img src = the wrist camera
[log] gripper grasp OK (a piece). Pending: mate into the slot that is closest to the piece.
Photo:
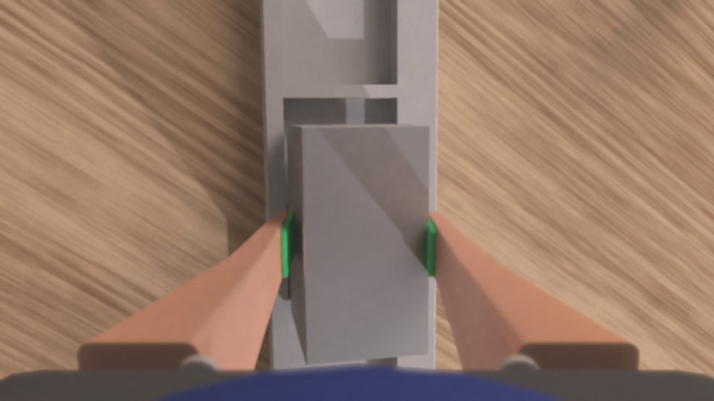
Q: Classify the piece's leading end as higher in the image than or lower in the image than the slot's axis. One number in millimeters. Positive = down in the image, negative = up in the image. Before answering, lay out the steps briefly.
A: Leading end at (338, 218), slot at (342, 198)
Gap along the axis ≈ 1.6 mm
Pushed straight in, it lands at (338, 217)
Its miss has a component of 18.6 px down in the image
Scale that way ≈ 3.19 px/mm
Offset = 18.6 / 3.19 = 5.8 mm
Answer: 5.8
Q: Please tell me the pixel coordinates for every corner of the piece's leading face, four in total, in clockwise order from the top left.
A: (286, 125), (387, 123), (387, 304), (291, 311)
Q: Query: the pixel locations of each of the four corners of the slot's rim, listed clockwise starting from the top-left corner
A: (283, 97), (397, 97), (397, 291), (288, 298)
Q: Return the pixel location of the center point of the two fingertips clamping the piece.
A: (358, 231)
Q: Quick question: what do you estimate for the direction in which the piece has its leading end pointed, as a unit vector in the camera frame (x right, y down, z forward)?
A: [-0.20, -0.13, 0.97]
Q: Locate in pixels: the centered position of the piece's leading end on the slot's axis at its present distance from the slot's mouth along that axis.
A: (343, 199)
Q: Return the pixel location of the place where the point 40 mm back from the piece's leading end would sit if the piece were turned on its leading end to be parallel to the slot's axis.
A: (366, 244)
